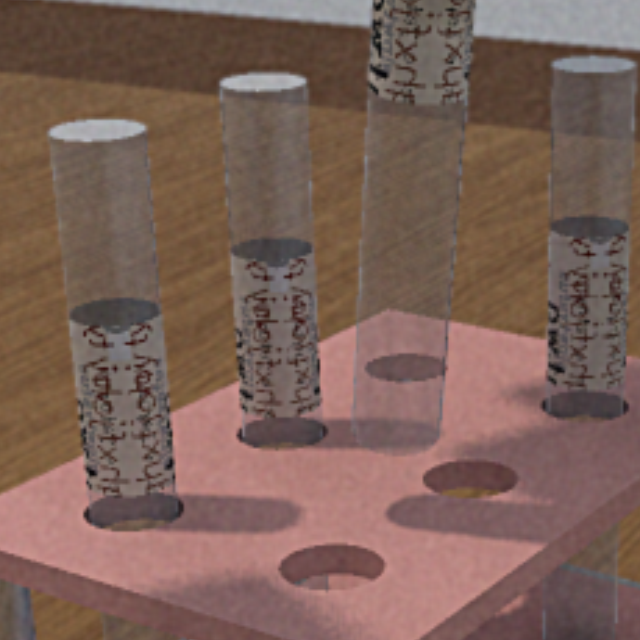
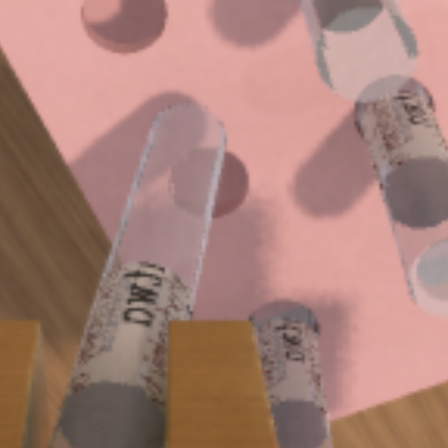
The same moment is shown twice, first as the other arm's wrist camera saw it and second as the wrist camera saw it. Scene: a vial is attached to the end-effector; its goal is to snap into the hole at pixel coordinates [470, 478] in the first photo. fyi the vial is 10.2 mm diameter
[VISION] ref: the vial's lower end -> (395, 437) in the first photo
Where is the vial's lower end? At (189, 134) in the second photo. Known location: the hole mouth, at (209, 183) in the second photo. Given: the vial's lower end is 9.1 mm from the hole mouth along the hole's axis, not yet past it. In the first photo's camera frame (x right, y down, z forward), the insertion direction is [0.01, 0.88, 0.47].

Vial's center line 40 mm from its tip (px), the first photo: (418, 88)
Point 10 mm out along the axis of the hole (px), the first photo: (470, 400)
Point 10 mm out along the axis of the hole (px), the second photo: (210, 217)
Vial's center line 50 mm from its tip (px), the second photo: (129, 360)
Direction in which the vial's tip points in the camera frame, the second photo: [0.12, -0.63, 0.77]
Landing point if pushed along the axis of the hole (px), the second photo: (189, 106)
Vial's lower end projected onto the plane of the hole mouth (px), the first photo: (397, 510)

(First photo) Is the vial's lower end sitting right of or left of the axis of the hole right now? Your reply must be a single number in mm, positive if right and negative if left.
-8.7

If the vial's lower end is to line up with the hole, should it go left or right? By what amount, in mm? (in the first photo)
Right, 8.7 mm

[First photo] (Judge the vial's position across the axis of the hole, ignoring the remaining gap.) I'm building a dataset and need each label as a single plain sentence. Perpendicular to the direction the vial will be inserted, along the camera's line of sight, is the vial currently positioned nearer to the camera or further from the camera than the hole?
It is positioned nearer to the camera.

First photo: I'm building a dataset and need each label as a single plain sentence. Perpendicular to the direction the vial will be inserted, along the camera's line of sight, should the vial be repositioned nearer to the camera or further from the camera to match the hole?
It should be repositioned further from the camera.

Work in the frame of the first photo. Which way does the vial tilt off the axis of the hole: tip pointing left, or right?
Left

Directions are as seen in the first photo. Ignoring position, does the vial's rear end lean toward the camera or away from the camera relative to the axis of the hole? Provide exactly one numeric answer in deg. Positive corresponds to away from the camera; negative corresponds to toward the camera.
-5

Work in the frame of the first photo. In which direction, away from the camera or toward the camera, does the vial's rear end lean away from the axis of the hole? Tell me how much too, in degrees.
Toward, 5 degrees
